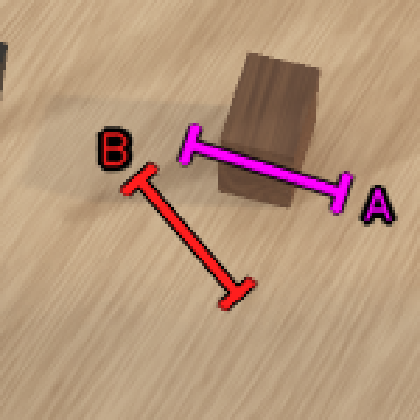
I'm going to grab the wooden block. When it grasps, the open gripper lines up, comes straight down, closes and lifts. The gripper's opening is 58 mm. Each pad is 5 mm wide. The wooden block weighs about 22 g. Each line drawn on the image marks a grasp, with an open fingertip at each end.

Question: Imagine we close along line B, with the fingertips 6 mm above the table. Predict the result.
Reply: The fingers miss it, and close on air.
